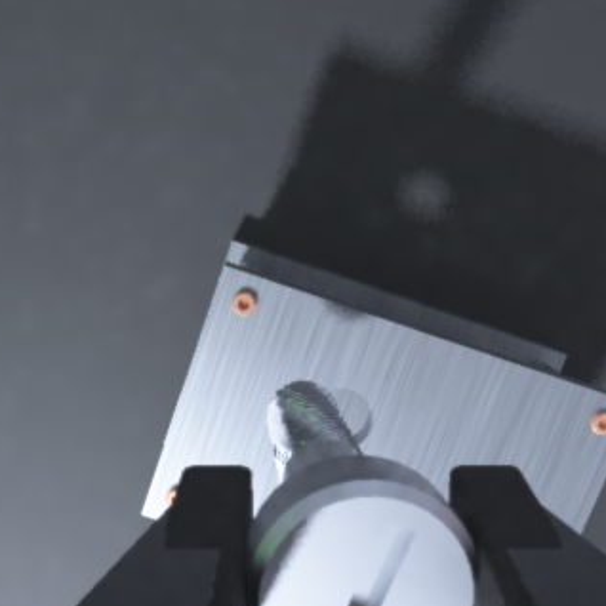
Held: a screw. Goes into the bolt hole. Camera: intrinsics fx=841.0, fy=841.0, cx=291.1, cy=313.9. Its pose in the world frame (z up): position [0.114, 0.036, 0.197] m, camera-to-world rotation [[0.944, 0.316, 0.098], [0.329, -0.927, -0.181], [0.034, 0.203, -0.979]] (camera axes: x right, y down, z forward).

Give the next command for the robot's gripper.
Tilt the screw's back end 3.3° to the left, pivoting on its leading end. Shift the screw 6.4 mm to the right and 8.8 mm away from the viewer. Then guide it straight in.

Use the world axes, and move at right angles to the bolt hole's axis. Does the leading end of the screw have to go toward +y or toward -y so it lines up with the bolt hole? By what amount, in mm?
-y, 4.2 mm

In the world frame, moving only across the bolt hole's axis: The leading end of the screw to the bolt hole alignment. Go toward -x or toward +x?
+x

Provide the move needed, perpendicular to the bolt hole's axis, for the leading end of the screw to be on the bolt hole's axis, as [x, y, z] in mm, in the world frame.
[10.0, -4.2, 0.0]

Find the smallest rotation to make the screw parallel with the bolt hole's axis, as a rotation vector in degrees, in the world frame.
[3, -2, 0]

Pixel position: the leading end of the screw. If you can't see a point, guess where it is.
[301, 413]

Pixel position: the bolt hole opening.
[339, 419]

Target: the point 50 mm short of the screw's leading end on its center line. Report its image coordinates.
[346, 539]

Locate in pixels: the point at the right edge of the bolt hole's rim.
[372, 412]

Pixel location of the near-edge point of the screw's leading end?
[294, 381]

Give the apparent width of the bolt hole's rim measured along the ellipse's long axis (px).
66 px

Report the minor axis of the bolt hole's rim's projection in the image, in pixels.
62 px

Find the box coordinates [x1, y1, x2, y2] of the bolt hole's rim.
[307, 388, 372, 450]

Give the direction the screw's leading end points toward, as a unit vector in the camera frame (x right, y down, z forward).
[-0.08, -0.16, 0.98]

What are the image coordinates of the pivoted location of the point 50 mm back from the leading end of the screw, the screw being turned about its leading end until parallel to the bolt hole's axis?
[322, 558]

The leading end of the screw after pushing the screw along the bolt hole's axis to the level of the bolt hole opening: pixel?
[297, 383]
